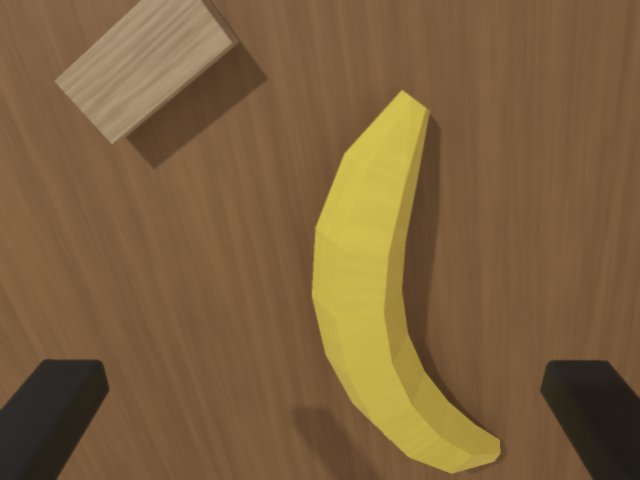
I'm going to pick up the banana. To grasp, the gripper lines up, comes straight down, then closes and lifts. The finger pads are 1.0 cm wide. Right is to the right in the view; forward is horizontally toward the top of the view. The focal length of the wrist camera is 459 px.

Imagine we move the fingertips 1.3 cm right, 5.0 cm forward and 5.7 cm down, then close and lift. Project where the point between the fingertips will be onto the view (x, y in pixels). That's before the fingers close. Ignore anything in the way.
(367, 107)

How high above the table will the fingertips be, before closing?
1.3 cm

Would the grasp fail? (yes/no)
yes

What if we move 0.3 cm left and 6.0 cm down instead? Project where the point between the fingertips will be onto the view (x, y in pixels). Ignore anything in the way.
(316, 255)

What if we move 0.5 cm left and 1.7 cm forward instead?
(301, 311)

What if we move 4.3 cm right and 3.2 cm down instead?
(472, 298)

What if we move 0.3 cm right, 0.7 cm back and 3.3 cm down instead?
(334, 317)
